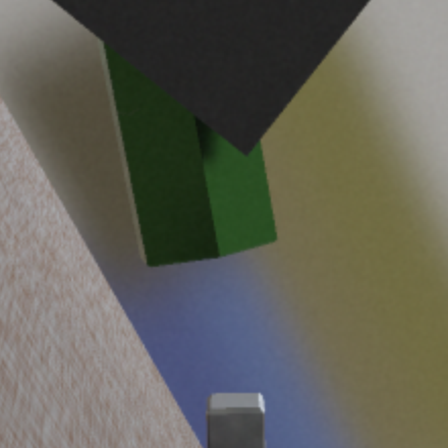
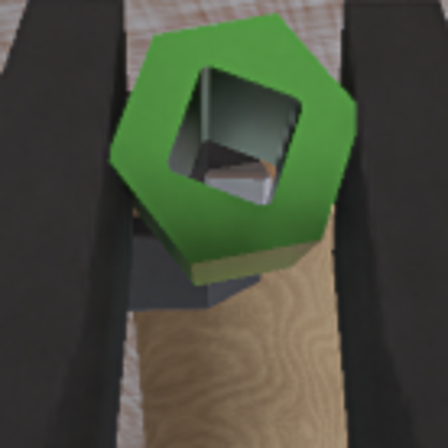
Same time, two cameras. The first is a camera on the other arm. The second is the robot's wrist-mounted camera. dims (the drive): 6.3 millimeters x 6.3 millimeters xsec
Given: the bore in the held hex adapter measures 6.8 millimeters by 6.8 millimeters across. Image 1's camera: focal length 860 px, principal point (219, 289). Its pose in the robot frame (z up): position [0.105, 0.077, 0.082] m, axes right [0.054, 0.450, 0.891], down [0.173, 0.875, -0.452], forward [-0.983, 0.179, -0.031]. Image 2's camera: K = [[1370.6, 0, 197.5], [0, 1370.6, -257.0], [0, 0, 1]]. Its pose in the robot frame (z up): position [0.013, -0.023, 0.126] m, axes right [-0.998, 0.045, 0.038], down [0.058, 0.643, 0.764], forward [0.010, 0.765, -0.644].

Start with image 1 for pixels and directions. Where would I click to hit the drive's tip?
(235, 400)
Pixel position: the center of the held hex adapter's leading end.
(207, 251)
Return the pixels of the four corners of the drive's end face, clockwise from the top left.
(211, 393), (258, 392), (260, 407), (210, 408)
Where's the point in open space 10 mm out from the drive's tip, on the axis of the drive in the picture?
(232, 311)
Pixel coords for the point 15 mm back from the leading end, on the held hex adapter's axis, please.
(181, 110)
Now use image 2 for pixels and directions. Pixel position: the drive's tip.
(237, 208)
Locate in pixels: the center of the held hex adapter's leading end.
(227, 190)
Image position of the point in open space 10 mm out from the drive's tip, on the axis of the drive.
(237, 216)
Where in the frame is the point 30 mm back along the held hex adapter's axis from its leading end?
(234, 143)
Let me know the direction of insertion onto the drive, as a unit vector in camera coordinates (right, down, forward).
[0.02, 0.26, 0.97]
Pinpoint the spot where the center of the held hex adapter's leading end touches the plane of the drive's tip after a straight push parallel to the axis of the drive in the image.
(227, 180)
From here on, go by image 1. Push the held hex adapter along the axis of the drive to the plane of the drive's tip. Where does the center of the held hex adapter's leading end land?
(212, 403)
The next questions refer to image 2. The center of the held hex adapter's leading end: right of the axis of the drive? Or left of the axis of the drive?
left
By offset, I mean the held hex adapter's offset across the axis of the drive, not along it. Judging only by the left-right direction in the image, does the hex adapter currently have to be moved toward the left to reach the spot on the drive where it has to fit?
No
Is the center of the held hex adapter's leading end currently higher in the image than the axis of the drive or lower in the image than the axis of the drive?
higher
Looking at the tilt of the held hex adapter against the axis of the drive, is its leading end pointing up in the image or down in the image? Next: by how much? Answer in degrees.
down, 9 degrees
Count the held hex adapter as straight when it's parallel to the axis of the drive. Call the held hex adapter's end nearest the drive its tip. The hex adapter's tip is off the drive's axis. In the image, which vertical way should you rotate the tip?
Up
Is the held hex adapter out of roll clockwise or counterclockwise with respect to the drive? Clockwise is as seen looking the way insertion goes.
clockwise
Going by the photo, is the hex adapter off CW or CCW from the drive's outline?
It's off 19° CW.
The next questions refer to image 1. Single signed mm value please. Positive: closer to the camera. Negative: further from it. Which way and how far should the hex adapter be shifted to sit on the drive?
-1
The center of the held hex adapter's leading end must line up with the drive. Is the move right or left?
right
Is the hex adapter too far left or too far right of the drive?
left
